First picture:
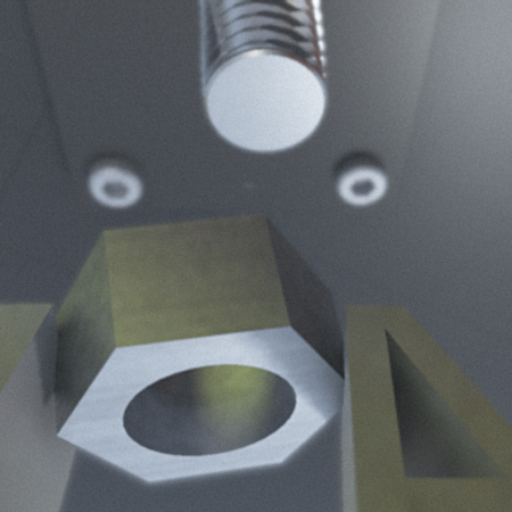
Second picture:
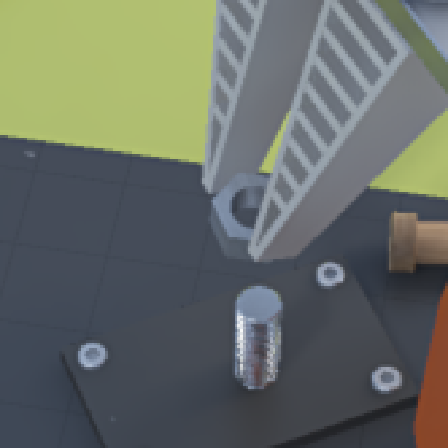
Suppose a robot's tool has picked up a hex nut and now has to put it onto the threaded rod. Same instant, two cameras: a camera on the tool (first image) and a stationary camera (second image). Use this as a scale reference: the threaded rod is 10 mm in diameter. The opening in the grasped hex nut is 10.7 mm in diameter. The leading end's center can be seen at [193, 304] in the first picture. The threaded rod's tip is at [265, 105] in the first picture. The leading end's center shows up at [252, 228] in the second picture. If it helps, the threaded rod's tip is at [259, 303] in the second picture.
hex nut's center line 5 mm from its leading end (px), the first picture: [203, 367]
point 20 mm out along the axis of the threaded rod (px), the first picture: [280, 314]
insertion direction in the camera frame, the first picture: [-0.07, -0.88, 0.47]
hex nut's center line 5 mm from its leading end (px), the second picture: [254, 216]
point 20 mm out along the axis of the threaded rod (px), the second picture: [261, 247]
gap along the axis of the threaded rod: 19.3 mm
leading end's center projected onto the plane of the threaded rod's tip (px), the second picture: [250, 283]
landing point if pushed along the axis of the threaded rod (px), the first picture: [191, 101]
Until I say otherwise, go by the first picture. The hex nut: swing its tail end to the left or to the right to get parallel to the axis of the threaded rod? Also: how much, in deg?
left, 7°
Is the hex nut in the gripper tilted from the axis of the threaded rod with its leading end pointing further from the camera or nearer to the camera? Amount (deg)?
further, 1°
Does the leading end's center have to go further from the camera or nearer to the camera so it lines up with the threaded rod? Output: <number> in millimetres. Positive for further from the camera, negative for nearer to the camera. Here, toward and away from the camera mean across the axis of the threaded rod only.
+0.4
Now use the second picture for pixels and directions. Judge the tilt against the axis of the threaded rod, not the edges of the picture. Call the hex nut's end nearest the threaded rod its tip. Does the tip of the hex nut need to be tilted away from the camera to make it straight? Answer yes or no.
no
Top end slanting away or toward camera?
toward
